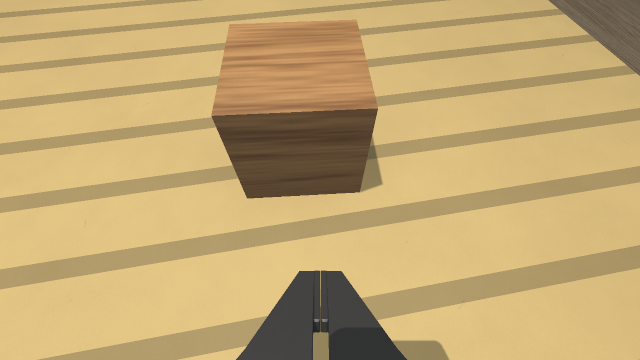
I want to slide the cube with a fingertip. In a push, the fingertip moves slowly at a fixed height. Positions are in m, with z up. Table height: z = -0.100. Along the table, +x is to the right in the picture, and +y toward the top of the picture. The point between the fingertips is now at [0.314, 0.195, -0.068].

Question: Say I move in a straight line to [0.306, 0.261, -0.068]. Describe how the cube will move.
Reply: It slides along with almost no turn.

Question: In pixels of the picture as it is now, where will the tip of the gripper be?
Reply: [302, 131]

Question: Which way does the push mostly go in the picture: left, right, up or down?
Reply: up

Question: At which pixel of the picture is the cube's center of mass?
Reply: [298, 113]

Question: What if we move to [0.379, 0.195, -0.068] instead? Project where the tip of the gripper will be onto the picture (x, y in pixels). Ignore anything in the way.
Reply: [506, 275]

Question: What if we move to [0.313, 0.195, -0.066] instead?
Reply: [318, 273]

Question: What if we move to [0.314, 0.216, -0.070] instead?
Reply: [320, 222]

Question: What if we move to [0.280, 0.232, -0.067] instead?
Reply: [237, 181]
